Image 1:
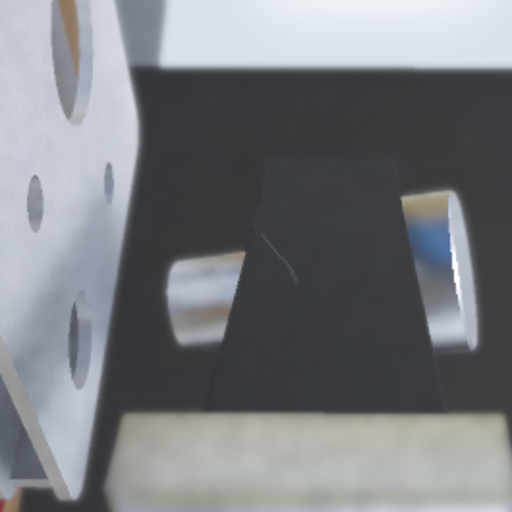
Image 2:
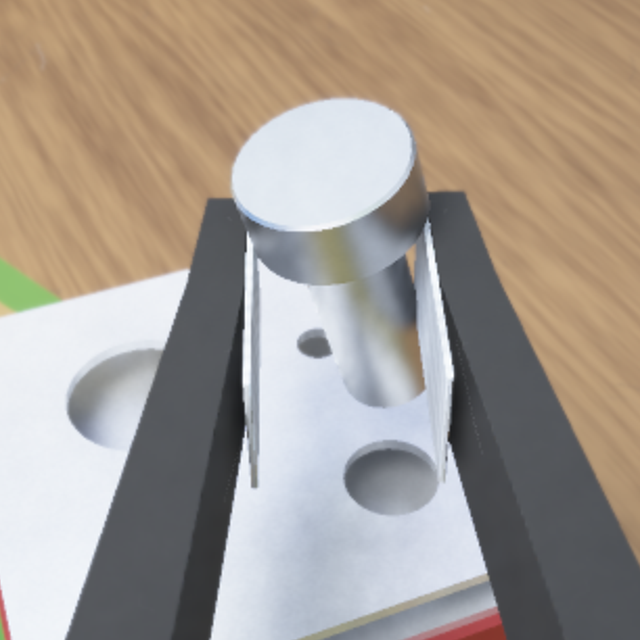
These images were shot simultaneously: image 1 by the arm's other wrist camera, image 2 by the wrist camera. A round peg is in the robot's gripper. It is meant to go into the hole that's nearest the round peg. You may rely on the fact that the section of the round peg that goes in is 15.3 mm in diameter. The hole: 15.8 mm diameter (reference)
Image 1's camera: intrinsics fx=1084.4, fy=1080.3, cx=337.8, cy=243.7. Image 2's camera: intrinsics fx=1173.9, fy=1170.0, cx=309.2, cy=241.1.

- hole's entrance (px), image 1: [80, 340]
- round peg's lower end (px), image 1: [184, 305]
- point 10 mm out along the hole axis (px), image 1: [143, 340]
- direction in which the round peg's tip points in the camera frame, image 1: [-0.97, 0.13, 0.20]
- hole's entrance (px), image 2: [391, 476]
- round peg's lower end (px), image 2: [388, 369]
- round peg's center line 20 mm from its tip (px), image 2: [363, 290]
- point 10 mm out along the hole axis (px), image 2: [392, 436]
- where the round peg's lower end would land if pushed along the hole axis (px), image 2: [386, 432]
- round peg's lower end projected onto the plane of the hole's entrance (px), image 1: [92, 305]
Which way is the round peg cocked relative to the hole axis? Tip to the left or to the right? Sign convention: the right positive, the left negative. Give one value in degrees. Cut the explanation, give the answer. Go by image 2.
12.3
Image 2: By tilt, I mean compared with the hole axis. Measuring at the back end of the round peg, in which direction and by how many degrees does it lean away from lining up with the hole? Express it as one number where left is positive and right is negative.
+12.3°
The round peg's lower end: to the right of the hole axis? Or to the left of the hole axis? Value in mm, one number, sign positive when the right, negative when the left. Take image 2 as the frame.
-1.0
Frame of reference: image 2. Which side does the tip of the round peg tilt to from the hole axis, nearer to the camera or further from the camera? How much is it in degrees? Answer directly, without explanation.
7.1° further
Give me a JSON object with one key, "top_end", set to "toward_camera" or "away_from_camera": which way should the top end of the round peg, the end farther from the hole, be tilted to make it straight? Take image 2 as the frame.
{"top_end": "away_from_camera"}
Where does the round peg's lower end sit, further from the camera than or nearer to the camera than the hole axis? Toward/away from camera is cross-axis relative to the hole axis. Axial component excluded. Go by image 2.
further
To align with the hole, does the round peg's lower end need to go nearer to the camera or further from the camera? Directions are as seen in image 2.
nearer
